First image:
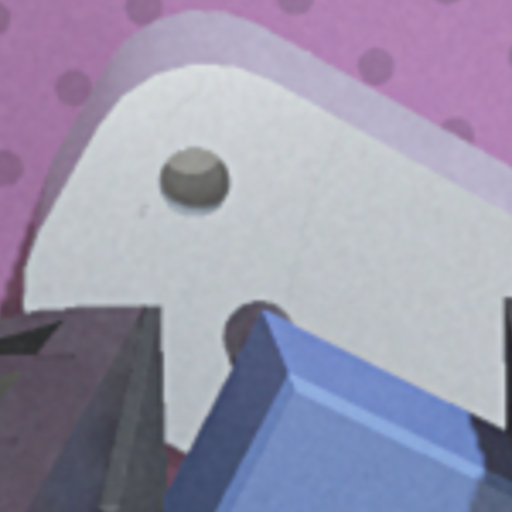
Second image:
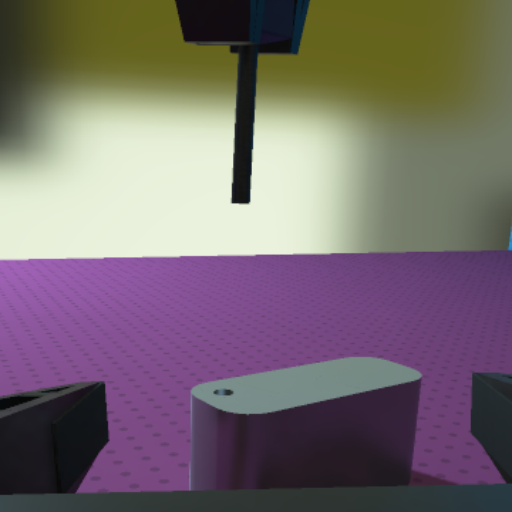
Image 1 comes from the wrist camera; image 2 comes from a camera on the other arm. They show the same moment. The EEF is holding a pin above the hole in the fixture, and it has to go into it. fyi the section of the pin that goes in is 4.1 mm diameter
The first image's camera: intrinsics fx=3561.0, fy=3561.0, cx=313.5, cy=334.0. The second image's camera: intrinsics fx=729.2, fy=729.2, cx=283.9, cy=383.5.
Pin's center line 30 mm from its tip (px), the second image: (247, 58)

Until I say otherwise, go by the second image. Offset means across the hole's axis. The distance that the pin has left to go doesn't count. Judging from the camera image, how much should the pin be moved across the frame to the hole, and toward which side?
2.7 mm toward the left

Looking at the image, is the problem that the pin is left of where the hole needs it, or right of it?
It's right of it.
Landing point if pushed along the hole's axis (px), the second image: (235, 389)
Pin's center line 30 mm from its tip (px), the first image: (310, 465)
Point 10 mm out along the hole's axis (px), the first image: (196, 207)

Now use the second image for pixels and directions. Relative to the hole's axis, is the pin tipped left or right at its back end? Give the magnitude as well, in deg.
Right, 1.3°
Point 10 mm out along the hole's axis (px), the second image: (224, 351)
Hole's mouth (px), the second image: (223, 392)
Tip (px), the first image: (259, 336)
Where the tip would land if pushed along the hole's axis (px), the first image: (241, 203)

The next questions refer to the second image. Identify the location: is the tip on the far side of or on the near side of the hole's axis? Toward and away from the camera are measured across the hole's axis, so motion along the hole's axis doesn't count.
Far side

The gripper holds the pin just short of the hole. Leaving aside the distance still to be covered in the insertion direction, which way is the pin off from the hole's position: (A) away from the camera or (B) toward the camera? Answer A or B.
A
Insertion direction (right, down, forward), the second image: [-0.05, 0.95, 0.30]
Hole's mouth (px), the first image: (194, 182)

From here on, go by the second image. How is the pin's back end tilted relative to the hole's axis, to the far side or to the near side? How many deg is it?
Far side, 2.9°

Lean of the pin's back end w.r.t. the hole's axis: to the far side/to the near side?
Far side
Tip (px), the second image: (240, 203)
